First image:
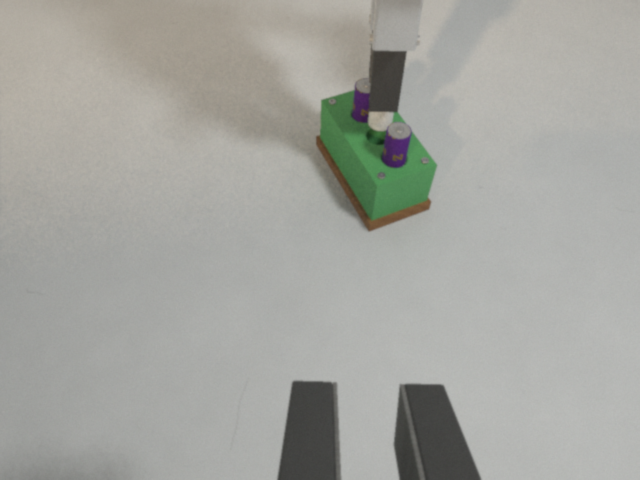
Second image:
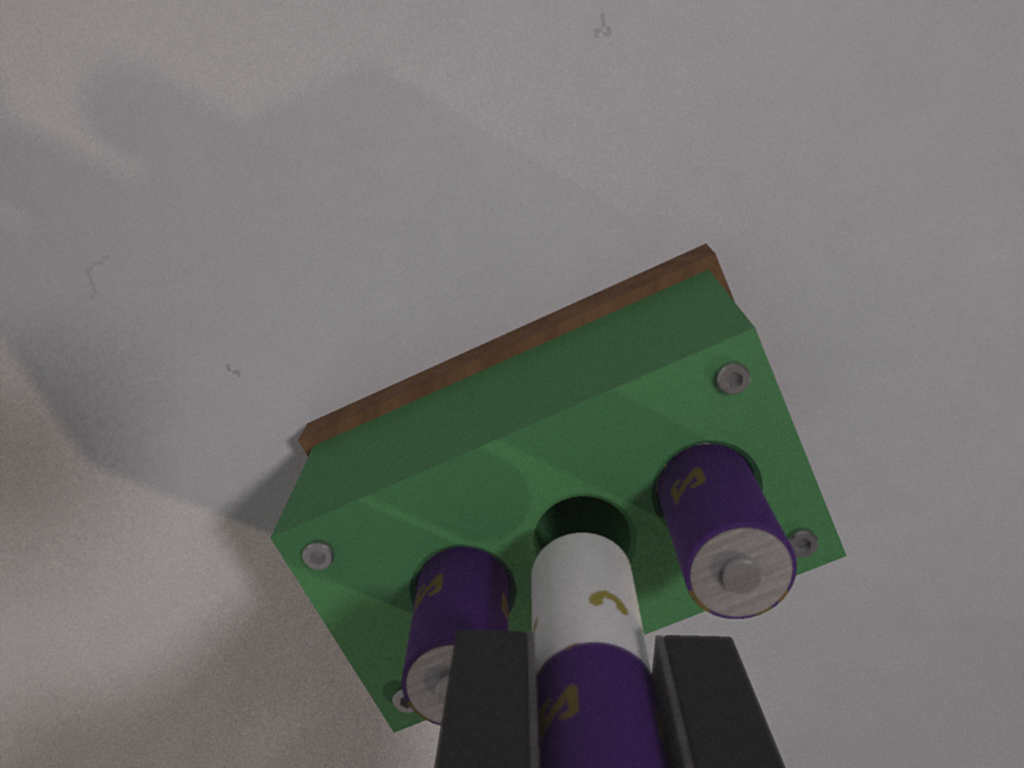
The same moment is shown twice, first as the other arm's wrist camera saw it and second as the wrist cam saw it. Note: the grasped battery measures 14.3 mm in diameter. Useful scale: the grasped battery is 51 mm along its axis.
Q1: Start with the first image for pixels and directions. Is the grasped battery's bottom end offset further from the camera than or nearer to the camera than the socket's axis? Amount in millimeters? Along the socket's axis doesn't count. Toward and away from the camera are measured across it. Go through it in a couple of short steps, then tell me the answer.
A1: The first image: tip at (380, 123), socket at (378, 135)
The second image: tip at (581, 575), socket at (582, 542)
Let g be the gap along the axis, d the offset away from the first image's camera, and s the offset to the right in the first image
s ≈ -0.1 mm
In the first image it looks 7.3 mm out along the axis: 0.71 g + 0.71 d = 7.3
In the second image it looks -0.8 mm across the axis (right is positive): -0.96 d + 0.29 s = -0.8
Solving: g = 9.5 mm, d = 0.8 mm
Answer: Further, 0.8 mm
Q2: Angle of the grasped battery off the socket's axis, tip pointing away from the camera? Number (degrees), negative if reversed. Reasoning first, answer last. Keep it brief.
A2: Tip at (380, 123)
10 mm back along its center line: (381, 110)
If it were straight, that would be at (381, 110)
The difference has a component of 0.1 px further from the camera
At about 1.19 px/mm, that's 0.1 / 1.19 = 0.1 mm
Its tail end leans asin(0.1 / 10) = 1° that way, so its tip points nearer to the camera
Answer: -1
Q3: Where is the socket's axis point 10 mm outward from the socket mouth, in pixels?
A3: (380, 123)
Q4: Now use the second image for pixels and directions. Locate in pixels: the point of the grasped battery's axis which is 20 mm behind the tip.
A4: (590, 662)
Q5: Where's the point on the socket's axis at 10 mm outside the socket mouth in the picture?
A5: (587, 577)
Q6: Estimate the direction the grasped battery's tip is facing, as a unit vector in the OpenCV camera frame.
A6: [0.01, -0.35, 0.94]
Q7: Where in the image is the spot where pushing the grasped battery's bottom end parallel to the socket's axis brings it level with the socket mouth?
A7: (577, 542)
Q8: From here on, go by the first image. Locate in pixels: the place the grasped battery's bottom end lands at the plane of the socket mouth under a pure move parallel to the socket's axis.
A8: (378, 134)
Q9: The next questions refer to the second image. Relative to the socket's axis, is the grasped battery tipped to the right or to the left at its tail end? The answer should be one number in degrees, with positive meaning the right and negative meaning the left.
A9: -1
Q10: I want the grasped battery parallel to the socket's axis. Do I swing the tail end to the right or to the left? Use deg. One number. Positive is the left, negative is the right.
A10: -1
